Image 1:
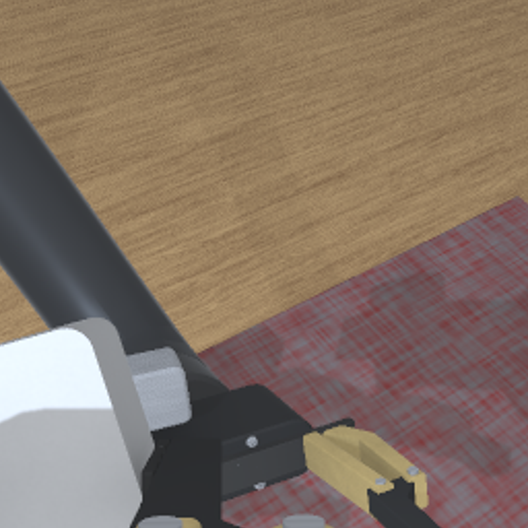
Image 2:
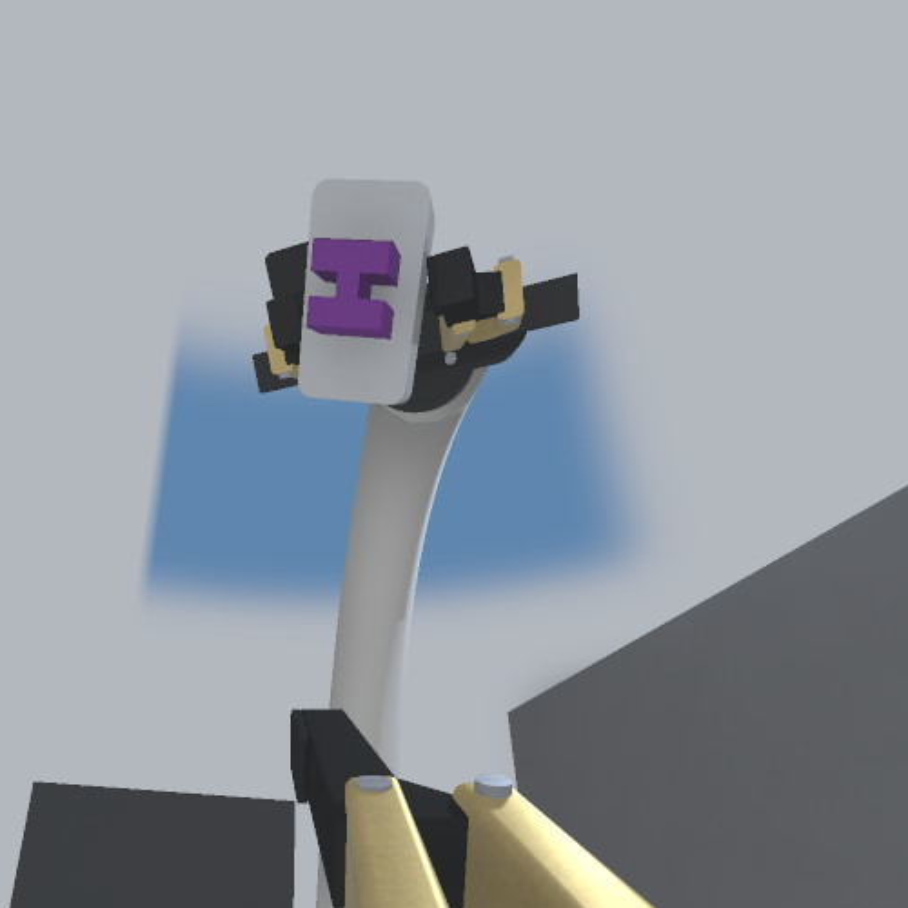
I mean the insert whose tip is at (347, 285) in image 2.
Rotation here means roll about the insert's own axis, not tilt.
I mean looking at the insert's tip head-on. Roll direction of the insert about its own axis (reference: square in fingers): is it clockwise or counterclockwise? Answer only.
Clockwise

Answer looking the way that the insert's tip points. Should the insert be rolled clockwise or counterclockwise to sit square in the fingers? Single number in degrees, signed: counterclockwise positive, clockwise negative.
-16
